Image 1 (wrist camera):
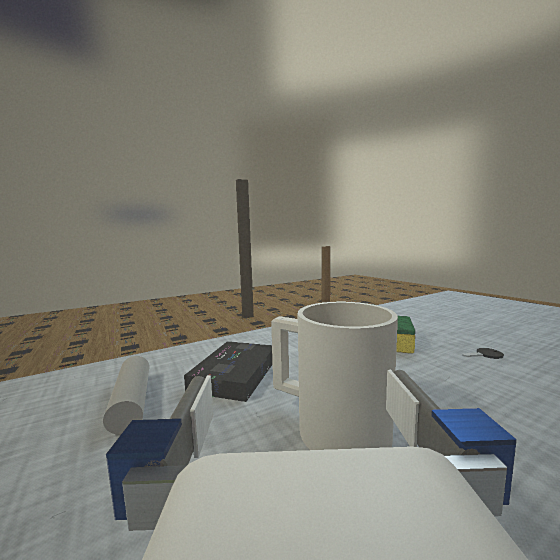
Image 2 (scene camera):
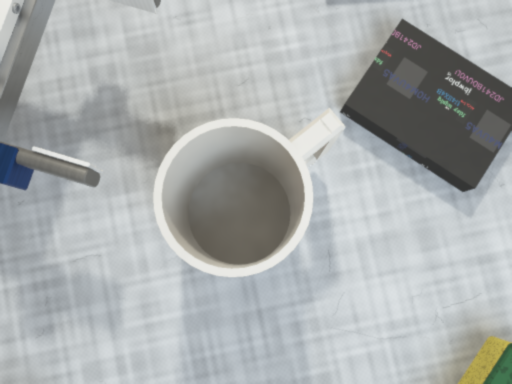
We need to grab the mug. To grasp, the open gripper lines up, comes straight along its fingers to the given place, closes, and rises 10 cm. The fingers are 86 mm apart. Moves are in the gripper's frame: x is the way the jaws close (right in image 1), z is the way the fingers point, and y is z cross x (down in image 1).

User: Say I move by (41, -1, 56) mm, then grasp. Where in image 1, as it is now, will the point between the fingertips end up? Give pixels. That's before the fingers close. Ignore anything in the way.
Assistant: (351, 344)

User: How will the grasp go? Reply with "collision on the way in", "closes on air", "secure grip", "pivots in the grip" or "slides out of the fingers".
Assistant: secure grip
